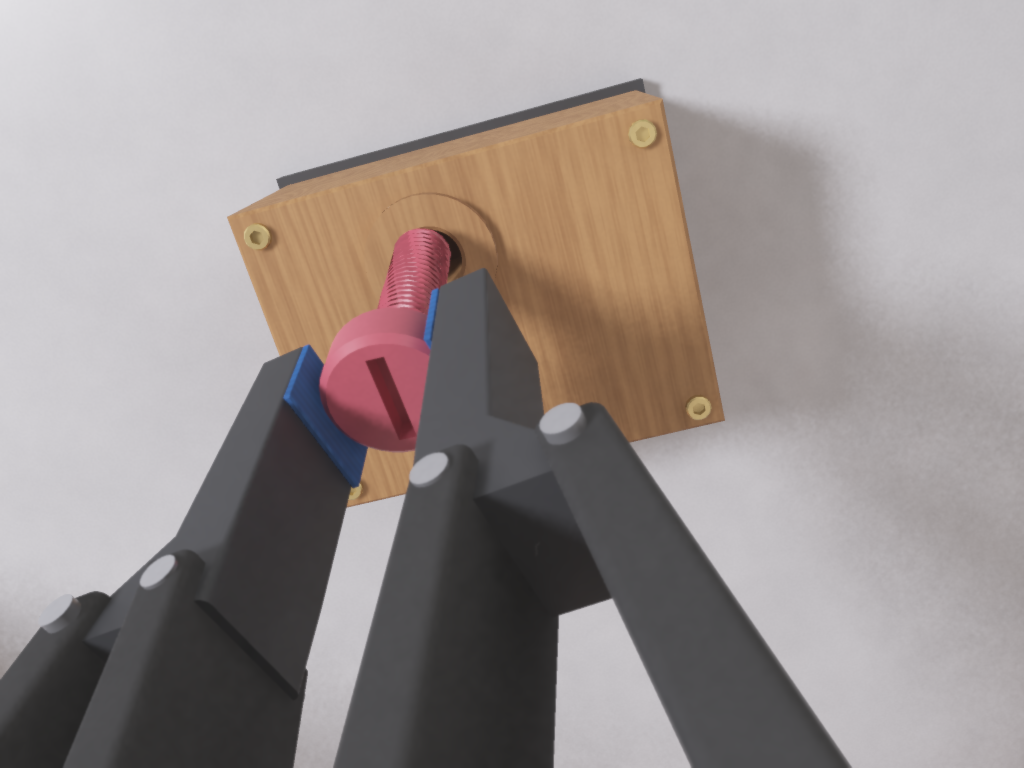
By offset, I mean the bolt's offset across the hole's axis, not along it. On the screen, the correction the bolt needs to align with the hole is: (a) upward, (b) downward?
(b) downward
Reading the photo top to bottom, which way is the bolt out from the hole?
Toward the top
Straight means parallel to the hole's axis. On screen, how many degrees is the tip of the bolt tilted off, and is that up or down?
13°, up
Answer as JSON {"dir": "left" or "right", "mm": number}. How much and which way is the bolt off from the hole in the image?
{"dir": "left", "mm": 1}
